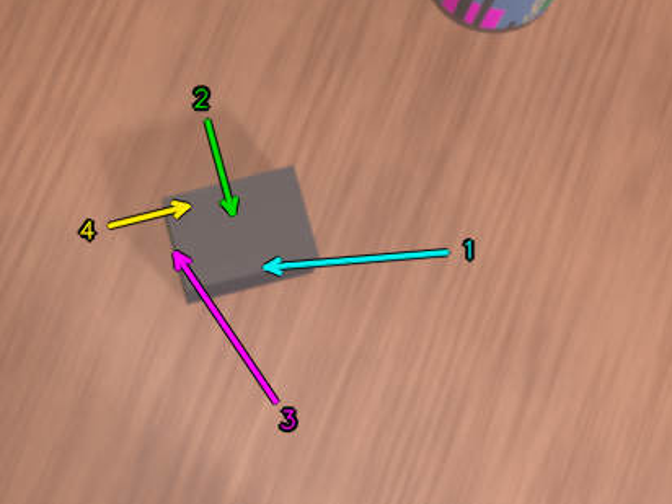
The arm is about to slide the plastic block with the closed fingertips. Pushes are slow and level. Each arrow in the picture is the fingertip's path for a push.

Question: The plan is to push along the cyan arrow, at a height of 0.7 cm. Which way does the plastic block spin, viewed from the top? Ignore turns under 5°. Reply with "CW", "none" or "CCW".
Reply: CW
